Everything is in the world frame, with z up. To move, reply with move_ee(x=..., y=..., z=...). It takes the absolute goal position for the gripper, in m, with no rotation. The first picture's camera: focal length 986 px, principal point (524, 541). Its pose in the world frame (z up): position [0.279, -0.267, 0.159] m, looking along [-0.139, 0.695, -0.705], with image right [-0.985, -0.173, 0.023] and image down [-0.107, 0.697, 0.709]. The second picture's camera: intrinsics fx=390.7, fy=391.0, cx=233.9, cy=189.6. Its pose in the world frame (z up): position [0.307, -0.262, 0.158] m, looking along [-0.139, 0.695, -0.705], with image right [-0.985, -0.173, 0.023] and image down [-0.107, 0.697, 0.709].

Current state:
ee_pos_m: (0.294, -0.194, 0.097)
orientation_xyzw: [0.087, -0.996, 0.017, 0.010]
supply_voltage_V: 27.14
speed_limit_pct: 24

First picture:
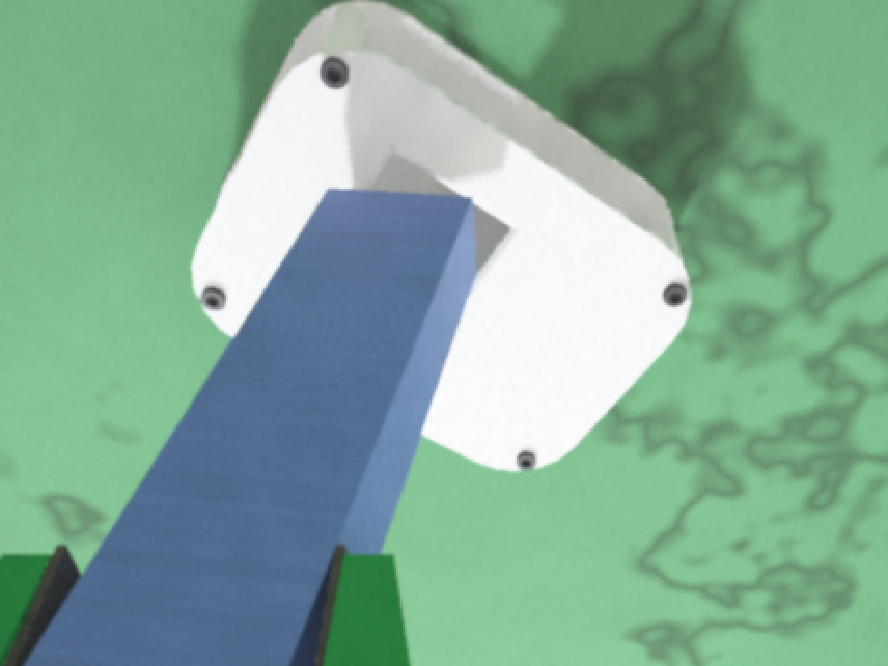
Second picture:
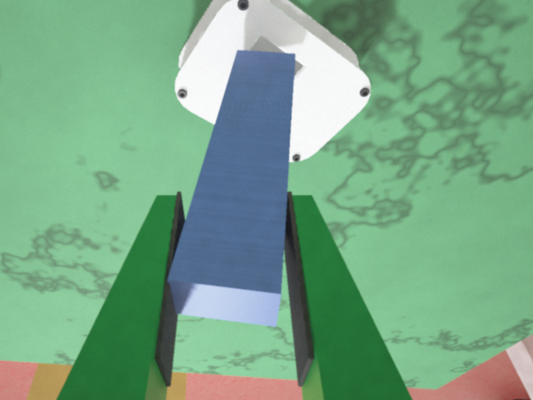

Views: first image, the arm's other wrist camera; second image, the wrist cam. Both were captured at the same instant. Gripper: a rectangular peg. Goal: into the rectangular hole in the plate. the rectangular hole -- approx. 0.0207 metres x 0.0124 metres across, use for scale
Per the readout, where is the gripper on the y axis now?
-0.194
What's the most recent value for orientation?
[0.087, -0.996, 0.017, 0.010]
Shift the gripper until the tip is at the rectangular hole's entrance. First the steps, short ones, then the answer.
Now at (0.294, -0.194, 0.097)
Move by (-0.004, 0.002, -0.008)
x: 0.294 - 0.004 = 0.290
y: -0.194 + 0.002 = -0.192
z: 0.097 - 0.008 = 0.089
Answer: move_ee(x=0.290, y=-0.192, z=0.089)
